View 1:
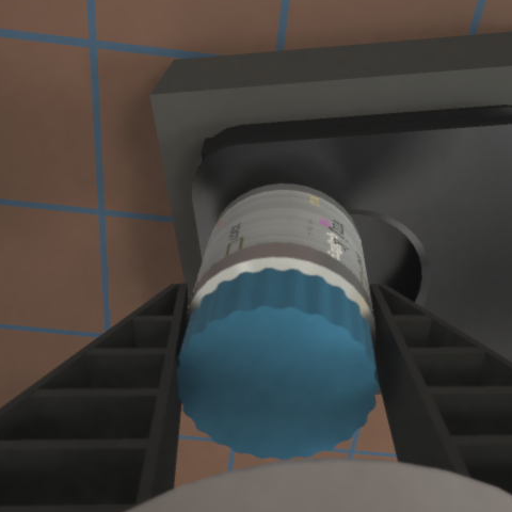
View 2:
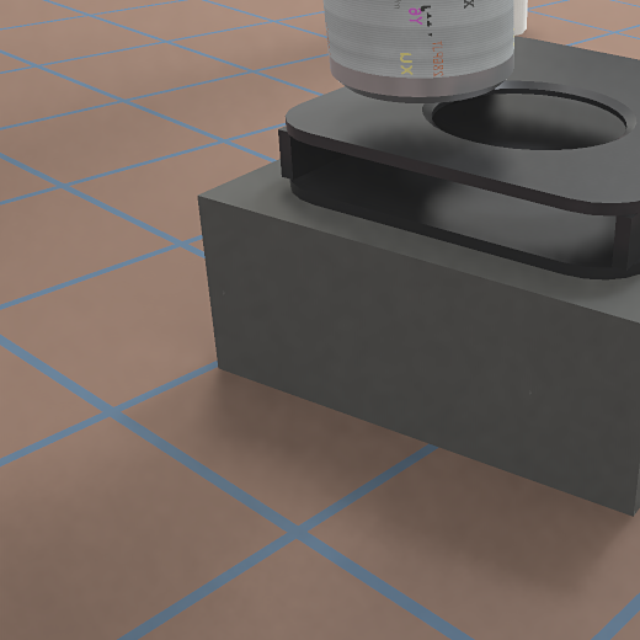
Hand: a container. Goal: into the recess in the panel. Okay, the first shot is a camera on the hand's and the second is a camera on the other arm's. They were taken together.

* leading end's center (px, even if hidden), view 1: (285, 251)
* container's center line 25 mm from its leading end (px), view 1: (281, 308)
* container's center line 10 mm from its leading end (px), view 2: (421, 27)
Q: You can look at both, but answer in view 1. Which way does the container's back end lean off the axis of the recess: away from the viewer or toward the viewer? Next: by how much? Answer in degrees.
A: 1 degree toward
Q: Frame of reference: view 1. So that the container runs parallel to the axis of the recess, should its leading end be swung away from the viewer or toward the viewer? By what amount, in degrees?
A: 1 degree toward
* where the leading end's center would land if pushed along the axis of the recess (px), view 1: (284, 235)
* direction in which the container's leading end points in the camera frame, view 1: [0.06, -0.54, 0.84]
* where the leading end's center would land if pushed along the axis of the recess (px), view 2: (423, 115)
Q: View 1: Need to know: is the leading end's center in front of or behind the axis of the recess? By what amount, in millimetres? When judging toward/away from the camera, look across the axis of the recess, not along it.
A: 18.1 mm in front
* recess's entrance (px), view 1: (345, 286)
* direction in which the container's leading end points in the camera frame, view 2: [-0.03, 0.85, 0.53]
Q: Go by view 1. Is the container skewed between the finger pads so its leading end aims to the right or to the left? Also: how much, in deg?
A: 6 degrees right
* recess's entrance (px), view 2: (530, 112)
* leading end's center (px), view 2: (423, 75)
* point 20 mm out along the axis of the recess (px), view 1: (353, 330)
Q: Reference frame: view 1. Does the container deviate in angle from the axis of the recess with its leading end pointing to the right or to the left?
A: right
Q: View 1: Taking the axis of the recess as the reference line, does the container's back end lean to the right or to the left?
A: left
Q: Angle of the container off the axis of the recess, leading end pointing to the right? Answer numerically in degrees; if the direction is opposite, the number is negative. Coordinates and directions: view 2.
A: 2
